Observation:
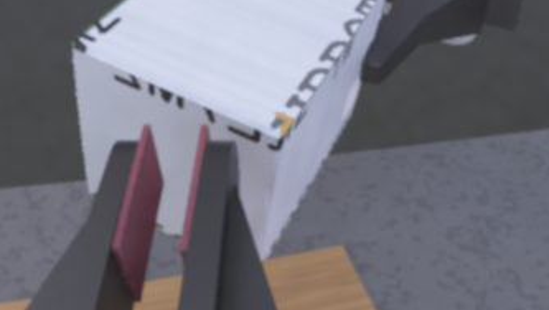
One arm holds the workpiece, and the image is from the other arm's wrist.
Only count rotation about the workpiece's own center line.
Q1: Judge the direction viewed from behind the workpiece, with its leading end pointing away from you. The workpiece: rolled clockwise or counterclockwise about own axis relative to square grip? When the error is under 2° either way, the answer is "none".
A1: counterclockwise
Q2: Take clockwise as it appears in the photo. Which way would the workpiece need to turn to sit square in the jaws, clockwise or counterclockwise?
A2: counterclockwise
